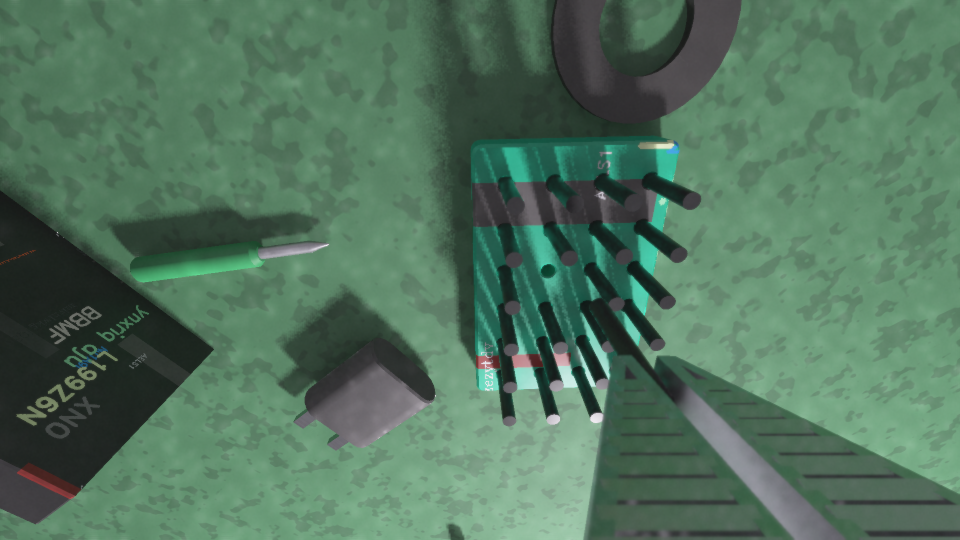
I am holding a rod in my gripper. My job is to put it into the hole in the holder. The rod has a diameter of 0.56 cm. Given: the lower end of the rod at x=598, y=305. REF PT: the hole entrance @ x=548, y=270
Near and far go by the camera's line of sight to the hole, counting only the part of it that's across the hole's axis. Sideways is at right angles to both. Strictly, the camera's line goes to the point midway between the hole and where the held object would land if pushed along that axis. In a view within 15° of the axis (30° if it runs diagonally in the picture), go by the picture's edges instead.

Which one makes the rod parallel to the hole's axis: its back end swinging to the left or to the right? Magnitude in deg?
left, 1°

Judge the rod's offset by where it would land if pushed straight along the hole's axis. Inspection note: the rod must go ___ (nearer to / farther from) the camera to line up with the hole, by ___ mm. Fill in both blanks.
Farther from, 4 mm

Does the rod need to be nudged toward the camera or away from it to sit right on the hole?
Away from it

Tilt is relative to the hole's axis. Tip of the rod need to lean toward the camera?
No

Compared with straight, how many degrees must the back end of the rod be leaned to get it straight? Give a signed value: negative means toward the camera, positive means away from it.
-3°

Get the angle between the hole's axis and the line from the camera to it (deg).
29°

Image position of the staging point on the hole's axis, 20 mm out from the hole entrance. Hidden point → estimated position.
x=559, y=294

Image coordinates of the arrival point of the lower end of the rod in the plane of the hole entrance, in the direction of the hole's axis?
x=564, y=251
